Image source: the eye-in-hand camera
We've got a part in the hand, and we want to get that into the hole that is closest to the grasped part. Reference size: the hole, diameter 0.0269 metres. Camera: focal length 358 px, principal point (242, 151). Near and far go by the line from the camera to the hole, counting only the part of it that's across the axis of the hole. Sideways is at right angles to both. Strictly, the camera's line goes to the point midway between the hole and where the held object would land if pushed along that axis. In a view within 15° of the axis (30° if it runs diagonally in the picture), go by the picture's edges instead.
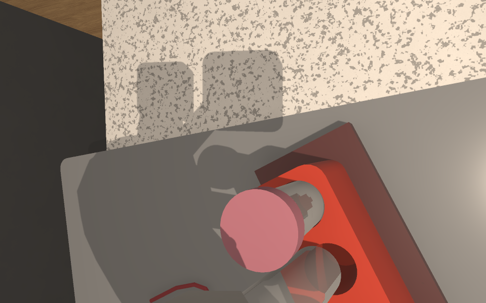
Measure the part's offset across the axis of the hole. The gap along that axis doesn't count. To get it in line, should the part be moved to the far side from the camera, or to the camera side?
To the camera side, 3.1 mm.

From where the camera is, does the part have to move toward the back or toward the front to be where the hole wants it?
front

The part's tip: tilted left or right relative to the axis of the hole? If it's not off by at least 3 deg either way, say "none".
Right

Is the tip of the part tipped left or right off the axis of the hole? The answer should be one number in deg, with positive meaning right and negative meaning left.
4
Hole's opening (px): (330, 269)
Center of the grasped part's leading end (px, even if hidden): (315, 270)
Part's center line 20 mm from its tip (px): (303, 283)
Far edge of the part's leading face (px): (305, 288)
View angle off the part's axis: 24 deg
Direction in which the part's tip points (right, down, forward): [0.47, 0.00, 0.89]
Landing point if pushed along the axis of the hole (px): (317, 267)
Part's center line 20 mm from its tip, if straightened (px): (306, 284)
